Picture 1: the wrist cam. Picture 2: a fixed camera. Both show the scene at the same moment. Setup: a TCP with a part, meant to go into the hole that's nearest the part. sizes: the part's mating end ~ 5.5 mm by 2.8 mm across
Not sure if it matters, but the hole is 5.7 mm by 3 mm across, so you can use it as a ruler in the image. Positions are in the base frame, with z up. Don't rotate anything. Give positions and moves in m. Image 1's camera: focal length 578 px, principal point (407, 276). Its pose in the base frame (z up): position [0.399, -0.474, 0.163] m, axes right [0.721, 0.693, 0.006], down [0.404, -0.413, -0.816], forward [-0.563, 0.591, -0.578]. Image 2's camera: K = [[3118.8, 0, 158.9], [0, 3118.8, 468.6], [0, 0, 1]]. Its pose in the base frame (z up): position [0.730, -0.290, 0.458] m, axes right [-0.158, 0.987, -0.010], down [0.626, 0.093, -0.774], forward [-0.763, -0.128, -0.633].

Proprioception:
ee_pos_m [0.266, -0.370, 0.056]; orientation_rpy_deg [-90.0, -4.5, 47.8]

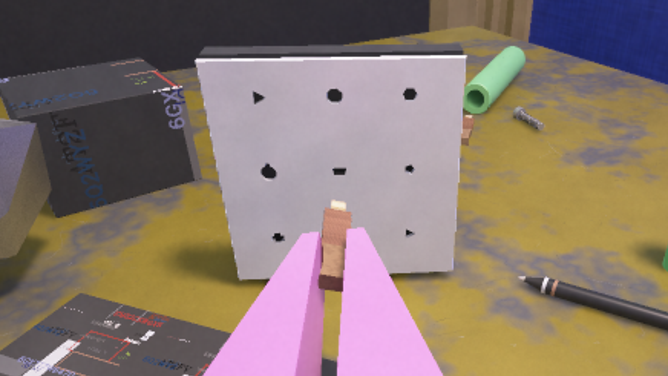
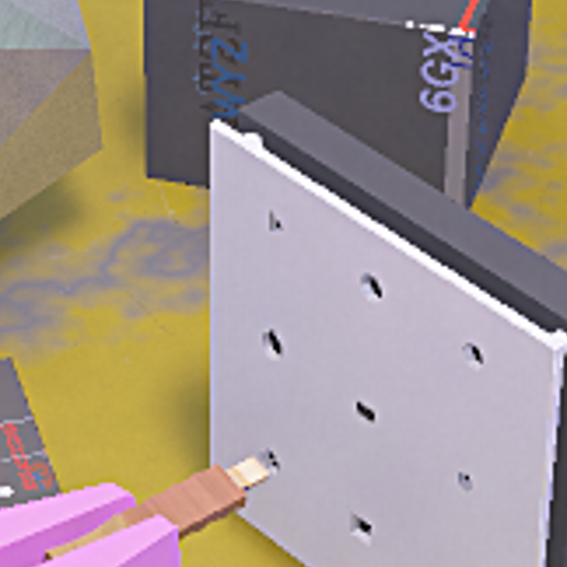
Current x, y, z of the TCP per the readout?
[0.266, -0.370, 0.056]
